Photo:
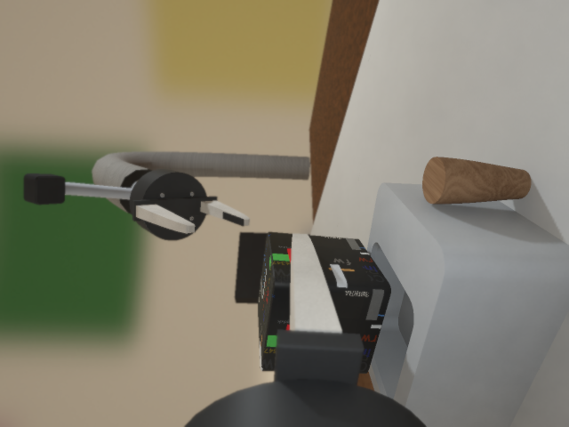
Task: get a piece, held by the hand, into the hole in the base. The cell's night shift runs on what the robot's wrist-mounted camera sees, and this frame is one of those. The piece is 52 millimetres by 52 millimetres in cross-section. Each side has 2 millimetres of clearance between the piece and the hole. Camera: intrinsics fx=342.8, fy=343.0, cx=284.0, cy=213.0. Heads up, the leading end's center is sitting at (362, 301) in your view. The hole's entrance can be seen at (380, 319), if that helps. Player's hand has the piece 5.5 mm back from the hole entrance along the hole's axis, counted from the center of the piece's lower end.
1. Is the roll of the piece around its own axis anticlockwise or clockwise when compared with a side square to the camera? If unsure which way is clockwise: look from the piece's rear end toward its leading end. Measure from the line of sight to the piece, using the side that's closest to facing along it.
Clockwise
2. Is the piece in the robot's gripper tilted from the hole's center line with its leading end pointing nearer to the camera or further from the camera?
Further
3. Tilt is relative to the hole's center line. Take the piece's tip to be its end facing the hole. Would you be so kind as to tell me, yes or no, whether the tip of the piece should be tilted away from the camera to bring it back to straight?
No
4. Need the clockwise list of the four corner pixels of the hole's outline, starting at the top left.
(374, 241), (414, 312), (387, 410), (359, 323)
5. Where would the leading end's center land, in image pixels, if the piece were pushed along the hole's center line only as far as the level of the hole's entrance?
(372, 301)
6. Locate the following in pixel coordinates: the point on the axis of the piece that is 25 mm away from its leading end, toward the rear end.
(316, 298)
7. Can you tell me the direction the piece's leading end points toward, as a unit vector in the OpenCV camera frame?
[0.99, 0.09, 0.14]
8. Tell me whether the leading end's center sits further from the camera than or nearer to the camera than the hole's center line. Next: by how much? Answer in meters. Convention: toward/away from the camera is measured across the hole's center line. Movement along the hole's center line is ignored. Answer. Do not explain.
0.0119 m further
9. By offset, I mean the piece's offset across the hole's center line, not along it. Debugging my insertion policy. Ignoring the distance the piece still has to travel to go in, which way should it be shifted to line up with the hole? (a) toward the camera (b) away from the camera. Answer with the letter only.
a
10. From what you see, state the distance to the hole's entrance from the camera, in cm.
18.3 cm
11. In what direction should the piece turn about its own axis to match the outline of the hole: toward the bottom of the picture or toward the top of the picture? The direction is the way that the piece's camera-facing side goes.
Down
